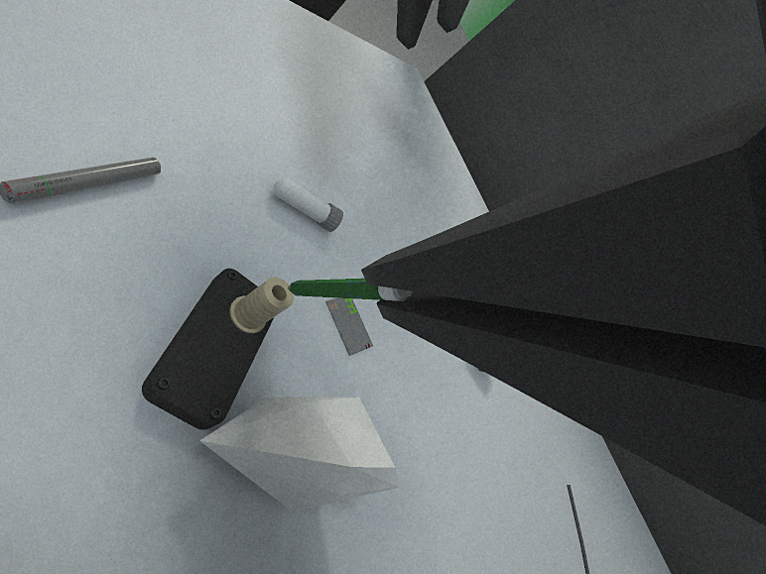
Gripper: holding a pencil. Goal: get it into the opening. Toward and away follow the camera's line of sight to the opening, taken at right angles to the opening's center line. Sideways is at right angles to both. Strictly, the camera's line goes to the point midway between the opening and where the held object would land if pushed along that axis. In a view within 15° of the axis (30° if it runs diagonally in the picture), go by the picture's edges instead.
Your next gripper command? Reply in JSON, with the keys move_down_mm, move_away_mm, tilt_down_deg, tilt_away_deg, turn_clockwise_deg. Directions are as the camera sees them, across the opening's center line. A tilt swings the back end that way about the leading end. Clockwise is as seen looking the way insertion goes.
{"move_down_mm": -0.3, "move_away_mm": -0.2, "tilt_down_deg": -11, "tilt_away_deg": 29, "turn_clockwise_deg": 0}
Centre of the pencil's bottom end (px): [287, 288]
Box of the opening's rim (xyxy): [272, 285, 286, 300]
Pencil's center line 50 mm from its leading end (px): [329, 288]
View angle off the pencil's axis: 19 deg
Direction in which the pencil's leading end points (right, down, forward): [-0.53, 0.00, 0.85]
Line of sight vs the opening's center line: 44 deg
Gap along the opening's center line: 6 mm
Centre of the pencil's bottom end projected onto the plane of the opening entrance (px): [280, 293]
